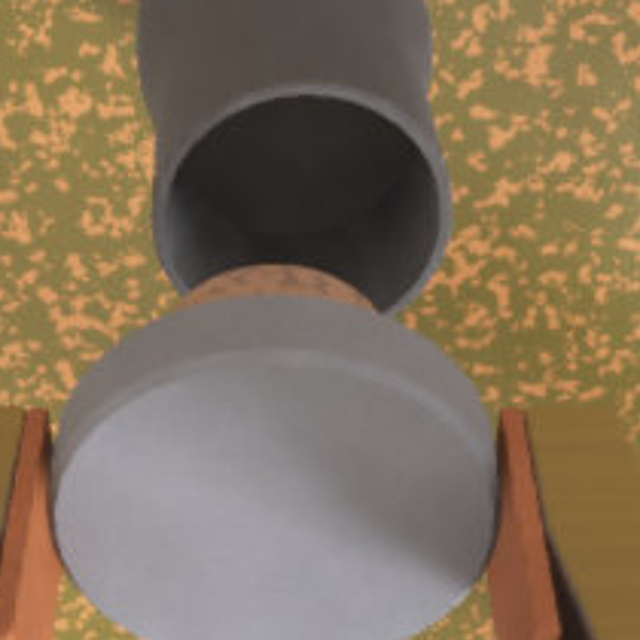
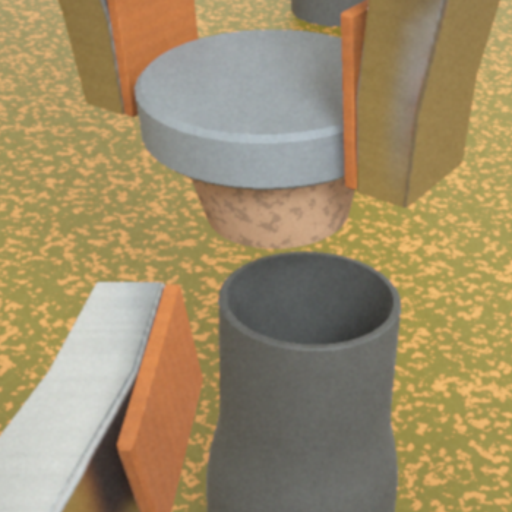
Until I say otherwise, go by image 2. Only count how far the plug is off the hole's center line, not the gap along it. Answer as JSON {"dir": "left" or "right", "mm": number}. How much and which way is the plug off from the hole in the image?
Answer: {"dir": "left", "mm": 6.6}

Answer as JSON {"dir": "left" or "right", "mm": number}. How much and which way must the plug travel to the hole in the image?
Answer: {"dir": "right", "mm": 6.6}

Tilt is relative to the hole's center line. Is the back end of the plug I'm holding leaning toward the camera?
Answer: Yes.

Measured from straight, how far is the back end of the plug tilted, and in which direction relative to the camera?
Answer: 2.1°, toward the camera

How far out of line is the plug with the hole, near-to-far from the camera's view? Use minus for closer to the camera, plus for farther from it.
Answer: -2.1 mm

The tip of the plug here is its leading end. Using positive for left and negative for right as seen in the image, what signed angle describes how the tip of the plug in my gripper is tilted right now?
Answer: -4.3°
